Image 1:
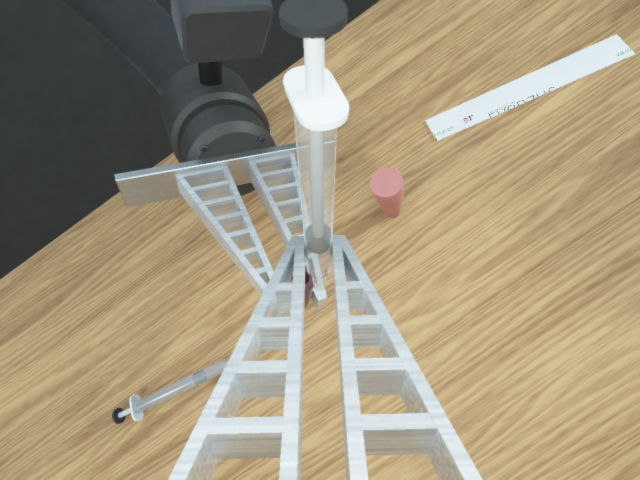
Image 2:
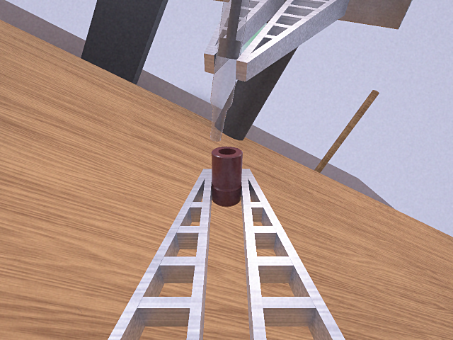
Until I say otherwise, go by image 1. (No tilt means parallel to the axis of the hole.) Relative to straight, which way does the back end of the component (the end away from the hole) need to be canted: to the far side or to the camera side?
Far side

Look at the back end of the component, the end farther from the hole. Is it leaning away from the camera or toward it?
Toward it

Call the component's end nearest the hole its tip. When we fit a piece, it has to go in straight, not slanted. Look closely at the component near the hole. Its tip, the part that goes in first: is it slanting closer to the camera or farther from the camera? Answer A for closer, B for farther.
B

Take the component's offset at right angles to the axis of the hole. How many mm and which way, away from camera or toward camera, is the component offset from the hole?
2.3 mm toward the camera.

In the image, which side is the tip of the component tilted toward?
Right

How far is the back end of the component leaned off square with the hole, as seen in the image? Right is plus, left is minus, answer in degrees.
-9°

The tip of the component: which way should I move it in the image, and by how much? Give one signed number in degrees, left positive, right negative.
9°

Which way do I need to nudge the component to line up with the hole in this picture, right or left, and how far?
Left, 8.3 mm
